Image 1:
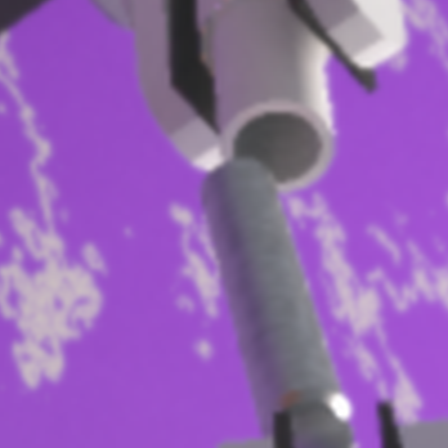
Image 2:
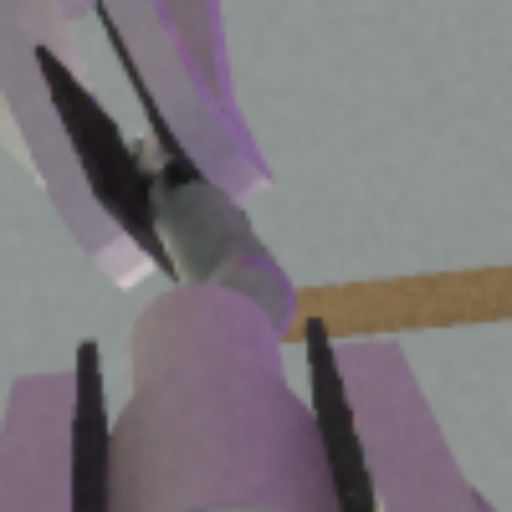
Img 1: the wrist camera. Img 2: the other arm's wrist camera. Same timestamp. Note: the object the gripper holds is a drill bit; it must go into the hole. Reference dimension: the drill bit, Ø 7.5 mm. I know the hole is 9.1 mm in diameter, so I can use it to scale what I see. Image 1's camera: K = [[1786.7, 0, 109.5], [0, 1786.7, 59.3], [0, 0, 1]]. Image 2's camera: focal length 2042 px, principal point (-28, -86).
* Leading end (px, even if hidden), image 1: (235, 184)
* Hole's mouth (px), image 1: (276, 148)
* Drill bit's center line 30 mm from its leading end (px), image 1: (297, 398)
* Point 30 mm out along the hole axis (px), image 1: (299, 351)
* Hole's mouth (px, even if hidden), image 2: (202, 356)
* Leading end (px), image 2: (249, 306)
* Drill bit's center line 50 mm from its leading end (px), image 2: (176, 187)
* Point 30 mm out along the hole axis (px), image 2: (188, 234)
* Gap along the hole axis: 5 mm
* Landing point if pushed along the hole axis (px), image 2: (253, 327)
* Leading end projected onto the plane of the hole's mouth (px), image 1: (233, 156)
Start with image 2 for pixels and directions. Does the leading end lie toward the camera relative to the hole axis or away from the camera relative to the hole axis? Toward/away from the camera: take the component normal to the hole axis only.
Toward
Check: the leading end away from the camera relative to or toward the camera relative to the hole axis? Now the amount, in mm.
Toward, 2 mm
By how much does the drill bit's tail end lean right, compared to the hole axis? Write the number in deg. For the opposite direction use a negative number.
-5.6
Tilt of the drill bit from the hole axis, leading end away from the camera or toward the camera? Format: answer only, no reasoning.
Toward
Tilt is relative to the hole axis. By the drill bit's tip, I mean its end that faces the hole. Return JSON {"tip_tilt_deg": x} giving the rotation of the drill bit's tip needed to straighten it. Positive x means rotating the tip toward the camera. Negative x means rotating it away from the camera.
{"tip_tilt_deg": -5.0}
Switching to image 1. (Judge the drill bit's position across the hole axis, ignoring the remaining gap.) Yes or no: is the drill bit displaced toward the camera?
No
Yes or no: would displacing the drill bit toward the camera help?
Yes
